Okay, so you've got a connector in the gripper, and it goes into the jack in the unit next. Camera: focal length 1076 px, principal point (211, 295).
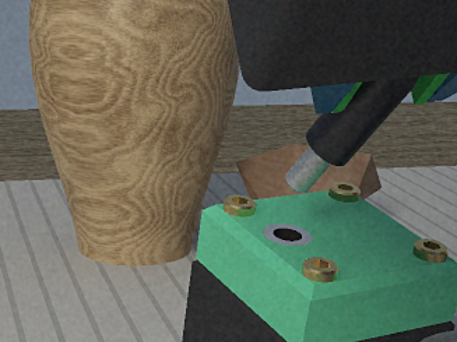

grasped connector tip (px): (294, 185)
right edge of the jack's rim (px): (302, 237)
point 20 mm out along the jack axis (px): (303, 141)
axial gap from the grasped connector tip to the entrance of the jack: 10.6 mm
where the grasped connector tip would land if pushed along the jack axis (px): (286, 233)
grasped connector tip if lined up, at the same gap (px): (295, 186)
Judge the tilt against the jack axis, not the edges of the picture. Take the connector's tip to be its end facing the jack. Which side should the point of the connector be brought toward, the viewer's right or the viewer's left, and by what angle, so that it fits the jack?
The viewer's right, 26°
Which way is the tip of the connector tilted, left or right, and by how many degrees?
Left, 26 degrees
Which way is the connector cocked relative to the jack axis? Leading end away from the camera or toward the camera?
away
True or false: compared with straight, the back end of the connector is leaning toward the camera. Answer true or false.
true
